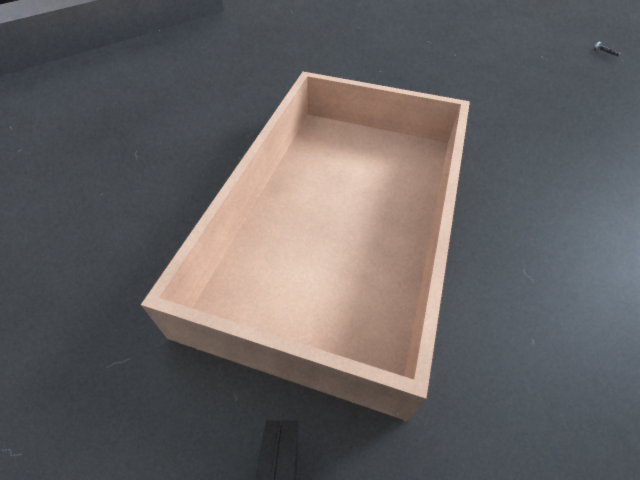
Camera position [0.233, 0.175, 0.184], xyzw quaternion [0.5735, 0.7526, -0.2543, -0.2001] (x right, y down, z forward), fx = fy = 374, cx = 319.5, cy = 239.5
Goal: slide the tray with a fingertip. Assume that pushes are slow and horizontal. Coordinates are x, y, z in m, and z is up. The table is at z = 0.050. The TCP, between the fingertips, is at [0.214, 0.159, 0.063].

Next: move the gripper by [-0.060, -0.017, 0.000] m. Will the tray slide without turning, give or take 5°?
No

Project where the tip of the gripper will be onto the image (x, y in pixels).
[289, 258]

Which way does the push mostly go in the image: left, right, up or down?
up

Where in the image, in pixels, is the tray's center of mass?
[341, 209]
